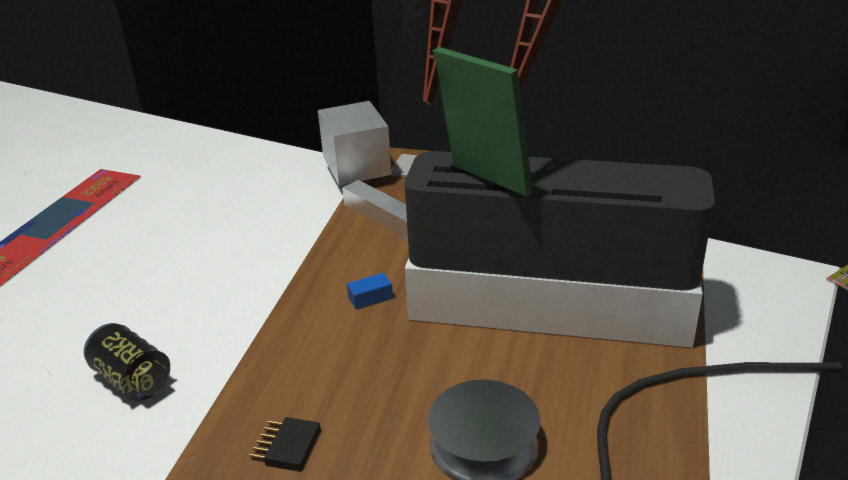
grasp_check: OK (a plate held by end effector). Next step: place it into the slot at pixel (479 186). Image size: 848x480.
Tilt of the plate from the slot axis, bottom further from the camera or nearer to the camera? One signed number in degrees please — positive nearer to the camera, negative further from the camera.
-2.8
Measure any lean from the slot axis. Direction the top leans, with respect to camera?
Toward the camera.
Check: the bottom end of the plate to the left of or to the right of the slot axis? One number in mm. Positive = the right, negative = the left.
7.2
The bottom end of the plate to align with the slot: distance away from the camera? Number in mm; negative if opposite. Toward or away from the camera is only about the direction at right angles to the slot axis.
-0.5
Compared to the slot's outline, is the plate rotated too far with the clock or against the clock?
with
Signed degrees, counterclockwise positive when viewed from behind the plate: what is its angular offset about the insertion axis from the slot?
-37.0
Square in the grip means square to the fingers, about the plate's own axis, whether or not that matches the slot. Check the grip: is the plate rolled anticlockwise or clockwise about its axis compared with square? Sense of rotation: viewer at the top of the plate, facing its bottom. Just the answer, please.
Clockwise
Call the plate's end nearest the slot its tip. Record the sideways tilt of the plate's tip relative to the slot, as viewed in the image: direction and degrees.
Right, 7.7°
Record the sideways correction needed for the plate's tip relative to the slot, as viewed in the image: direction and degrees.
Left, 7.7°
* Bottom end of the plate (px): (491, 178)
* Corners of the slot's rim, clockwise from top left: (429, 180), (533, 187), (532, 193), (426, 185)
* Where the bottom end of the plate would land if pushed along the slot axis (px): (491, 186)
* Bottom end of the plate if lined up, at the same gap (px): (479, 179)
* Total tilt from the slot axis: 8.2°
